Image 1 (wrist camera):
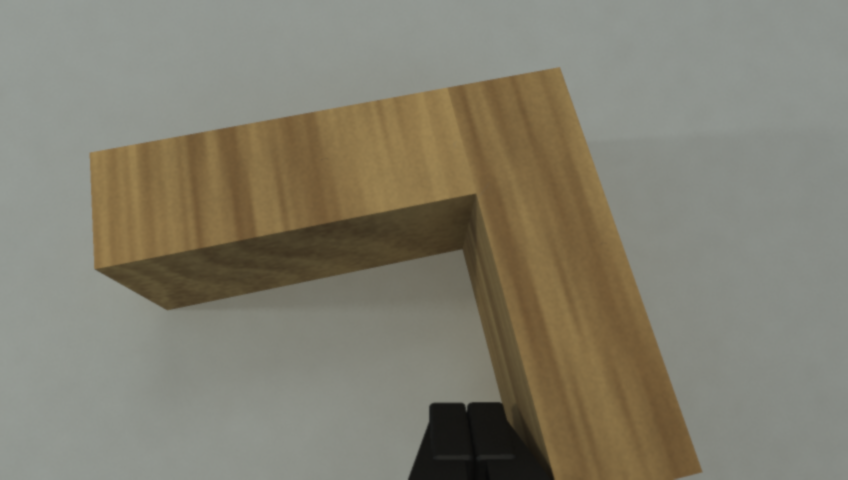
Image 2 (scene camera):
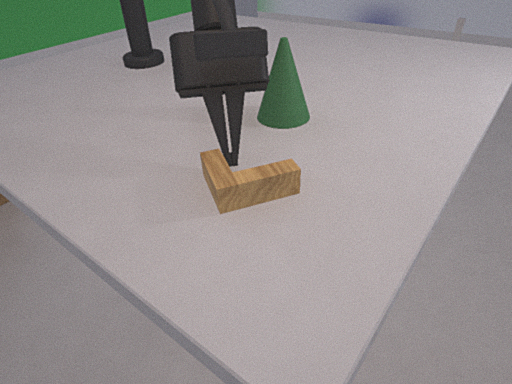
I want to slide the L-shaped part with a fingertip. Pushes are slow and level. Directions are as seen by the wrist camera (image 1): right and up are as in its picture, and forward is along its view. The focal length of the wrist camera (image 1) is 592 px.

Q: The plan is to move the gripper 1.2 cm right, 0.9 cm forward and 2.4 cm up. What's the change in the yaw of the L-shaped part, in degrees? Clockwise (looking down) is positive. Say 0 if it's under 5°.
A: -19

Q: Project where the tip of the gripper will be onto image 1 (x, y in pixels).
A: (521, 310)

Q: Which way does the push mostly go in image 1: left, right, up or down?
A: up

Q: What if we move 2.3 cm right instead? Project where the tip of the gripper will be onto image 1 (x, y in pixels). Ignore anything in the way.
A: (584, 439)
